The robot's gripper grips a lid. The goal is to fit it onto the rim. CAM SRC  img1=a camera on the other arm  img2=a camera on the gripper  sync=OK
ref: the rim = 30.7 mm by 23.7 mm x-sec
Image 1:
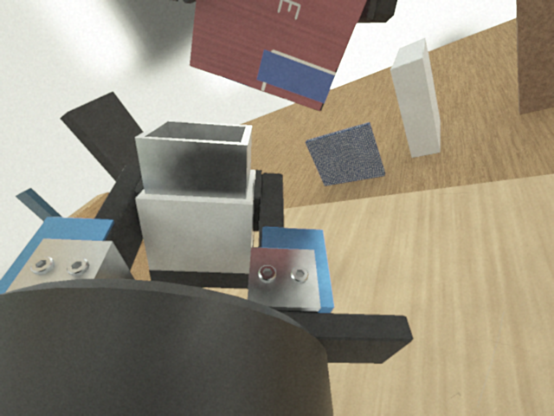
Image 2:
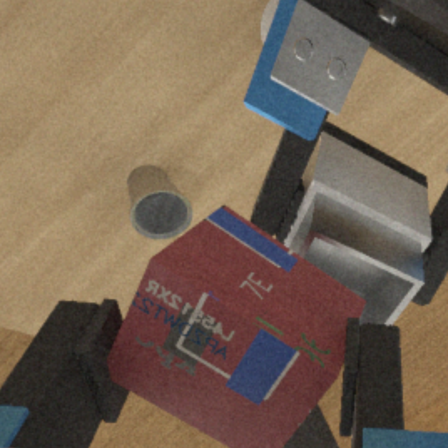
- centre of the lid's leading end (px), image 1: (262, 78)
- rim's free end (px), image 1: (201, 130)
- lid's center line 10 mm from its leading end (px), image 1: (273, 39)
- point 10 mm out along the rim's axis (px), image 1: (199, 97)
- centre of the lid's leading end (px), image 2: (268, 301)
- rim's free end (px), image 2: (347, 291)
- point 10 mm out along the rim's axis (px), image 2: (345, 317)
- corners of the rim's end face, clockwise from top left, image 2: (310, 229), (424, 282), (378, 343), (273, 300)
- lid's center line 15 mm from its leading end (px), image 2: (244, 334)
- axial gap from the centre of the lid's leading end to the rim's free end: 16 mm
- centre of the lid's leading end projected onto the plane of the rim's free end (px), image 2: (279, 257)
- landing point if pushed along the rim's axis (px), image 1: (260, 135)

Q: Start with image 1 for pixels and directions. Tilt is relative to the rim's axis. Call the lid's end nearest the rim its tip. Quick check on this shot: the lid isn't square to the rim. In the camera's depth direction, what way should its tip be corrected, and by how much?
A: Toward the camera, 10°

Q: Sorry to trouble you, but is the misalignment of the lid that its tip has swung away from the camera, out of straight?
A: Yes

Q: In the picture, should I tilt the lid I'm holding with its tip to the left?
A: No

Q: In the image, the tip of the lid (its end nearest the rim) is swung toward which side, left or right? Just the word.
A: left

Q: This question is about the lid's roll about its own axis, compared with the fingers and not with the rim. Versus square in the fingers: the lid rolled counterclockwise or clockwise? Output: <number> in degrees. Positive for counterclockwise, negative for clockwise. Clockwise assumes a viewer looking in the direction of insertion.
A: -28

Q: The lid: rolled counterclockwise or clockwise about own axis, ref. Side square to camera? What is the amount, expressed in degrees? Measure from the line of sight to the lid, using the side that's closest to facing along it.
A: 3 deg clockwise

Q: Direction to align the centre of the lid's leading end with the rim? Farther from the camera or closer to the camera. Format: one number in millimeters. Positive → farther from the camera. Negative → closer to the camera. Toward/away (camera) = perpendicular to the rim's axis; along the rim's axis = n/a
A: 3

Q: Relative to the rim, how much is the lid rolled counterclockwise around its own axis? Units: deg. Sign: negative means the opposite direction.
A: -4

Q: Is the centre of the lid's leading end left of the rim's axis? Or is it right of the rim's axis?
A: right

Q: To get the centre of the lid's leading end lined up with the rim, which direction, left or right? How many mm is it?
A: 18 mm left

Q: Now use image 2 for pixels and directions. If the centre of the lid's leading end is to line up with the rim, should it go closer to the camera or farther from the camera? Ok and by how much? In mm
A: 6 mm farther

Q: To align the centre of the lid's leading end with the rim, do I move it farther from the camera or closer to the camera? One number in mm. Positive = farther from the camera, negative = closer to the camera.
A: 6

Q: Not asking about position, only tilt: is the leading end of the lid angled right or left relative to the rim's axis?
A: right

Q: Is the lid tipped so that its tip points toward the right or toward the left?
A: Its tip points toward the right.
